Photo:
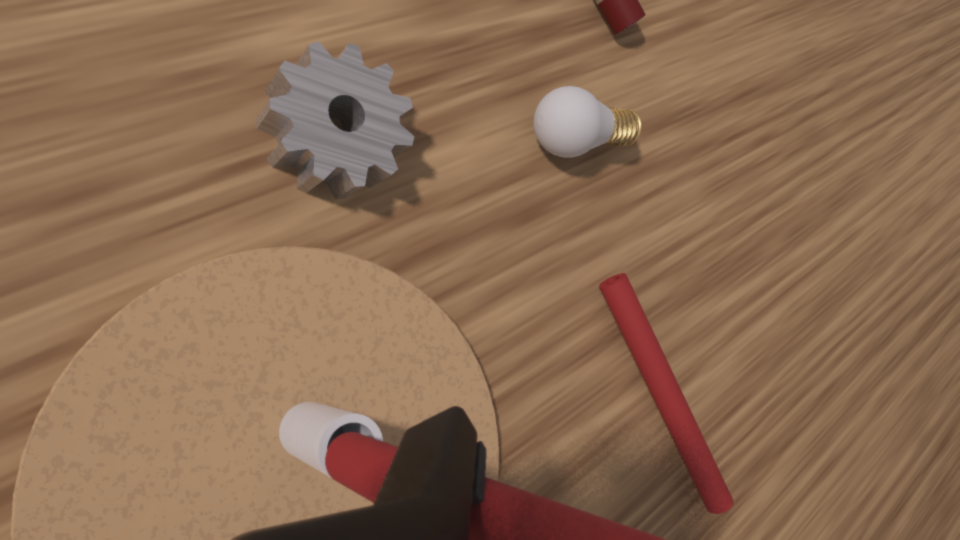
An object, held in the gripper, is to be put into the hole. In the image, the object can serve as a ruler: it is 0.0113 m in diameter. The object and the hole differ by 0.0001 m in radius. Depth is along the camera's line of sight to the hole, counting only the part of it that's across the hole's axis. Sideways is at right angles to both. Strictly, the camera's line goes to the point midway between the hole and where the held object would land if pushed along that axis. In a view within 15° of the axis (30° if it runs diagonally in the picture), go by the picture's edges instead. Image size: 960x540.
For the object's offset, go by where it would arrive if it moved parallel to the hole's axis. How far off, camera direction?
0.6 mm too close to the camera.

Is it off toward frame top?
No
